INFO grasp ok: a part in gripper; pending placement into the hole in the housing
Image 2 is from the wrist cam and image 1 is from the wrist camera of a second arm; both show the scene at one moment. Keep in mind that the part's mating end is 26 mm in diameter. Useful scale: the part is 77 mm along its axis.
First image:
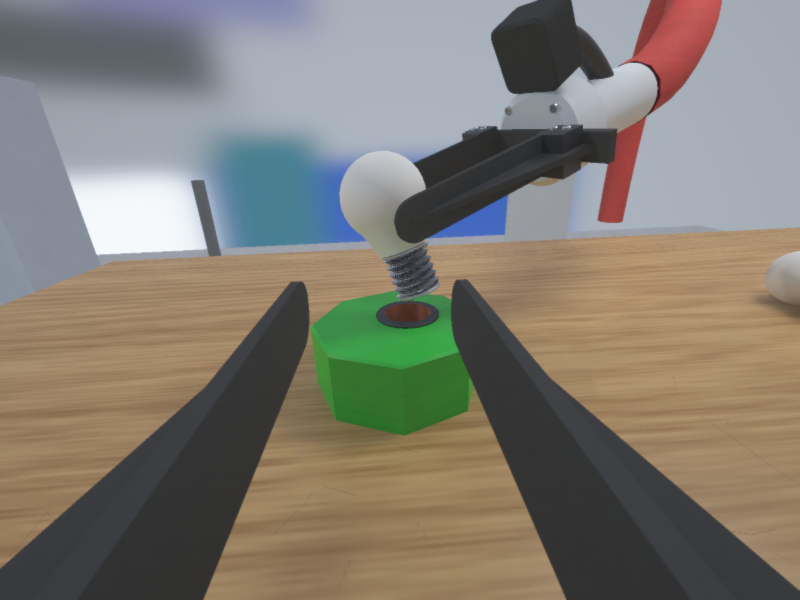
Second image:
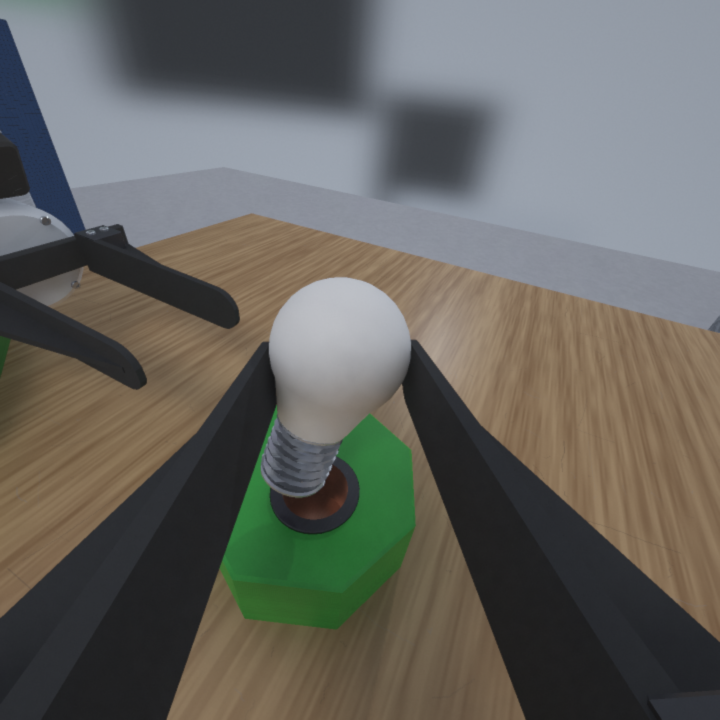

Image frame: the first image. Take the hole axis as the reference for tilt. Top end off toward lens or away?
away
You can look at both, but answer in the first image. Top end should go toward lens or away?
toward
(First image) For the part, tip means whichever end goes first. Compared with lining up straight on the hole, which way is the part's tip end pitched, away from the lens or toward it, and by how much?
Toward the lens, 7.2°
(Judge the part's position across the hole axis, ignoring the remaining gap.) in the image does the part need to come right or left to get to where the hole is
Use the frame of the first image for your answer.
left
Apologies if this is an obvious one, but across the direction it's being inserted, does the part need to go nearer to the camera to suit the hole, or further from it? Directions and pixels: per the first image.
further
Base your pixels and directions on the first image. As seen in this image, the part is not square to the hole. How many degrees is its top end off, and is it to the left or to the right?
19.5 degrees, to the left
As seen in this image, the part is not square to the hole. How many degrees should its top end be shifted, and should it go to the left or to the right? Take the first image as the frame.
19.5 degrees, to the right
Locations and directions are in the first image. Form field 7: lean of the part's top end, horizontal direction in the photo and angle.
Left, 19.5°
